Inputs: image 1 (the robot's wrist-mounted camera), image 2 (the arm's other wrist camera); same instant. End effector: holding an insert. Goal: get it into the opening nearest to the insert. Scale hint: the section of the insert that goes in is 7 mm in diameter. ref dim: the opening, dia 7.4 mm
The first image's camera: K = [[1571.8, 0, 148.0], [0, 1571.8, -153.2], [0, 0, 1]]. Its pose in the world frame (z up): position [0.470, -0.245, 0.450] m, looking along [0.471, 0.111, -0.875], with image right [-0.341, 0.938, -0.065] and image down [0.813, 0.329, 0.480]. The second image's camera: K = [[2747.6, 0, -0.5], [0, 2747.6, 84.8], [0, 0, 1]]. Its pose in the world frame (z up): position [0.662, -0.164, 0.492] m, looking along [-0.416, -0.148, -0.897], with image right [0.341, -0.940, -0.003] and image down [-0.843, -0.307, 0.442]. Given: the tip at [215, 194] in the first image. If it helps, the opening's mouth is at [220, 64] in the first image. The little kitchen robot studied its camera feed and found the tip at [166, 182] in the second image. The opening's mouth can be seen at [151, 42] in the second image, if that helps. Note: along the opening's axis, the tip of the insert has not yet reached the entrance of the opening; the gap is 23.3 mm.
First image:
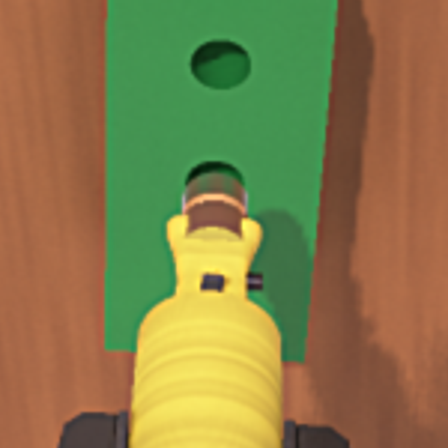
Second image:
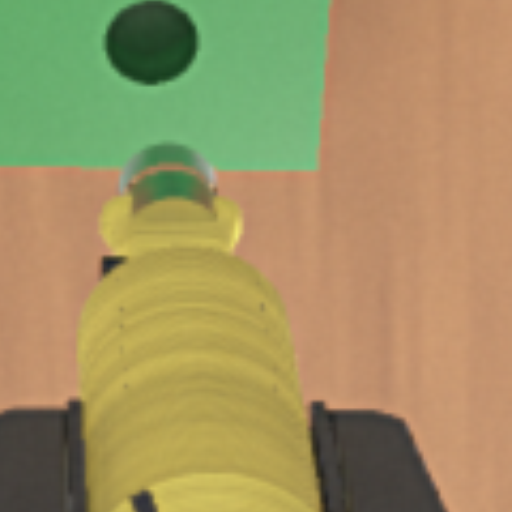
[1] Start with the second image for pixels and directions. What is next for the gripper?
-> It's lined up and straight, so push it straight in.
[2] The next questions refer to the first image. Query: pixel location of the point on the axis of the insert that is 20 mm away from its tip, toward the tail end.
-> [209, 334]
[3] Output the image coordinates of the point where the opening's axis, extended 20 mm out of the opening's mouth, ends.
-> [216, 174]
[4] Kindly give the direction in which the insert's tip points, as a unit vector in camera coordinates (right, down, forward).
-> [0.06, -0.48, 0.87]
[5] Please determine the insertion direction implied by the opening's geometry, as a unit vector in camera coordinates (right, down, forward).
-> [0.06, -0.48, 0.87]
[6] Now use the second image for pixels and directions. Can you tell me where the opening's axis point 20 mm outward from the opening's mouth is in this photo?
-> [164, 160]
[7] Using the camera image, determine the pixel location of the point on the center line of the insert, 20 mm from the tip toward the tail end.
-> [182, 327]
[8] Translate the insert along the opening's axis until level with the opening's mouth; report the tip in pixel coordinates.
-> [151, 42]
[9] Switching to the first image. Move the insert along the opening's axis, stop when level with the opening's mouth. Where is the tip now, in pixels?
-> [220, 64]
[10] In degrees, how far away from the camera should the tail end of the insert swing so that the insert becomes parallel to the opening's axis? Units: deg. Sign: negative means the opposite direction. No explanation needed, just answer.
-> 0.0
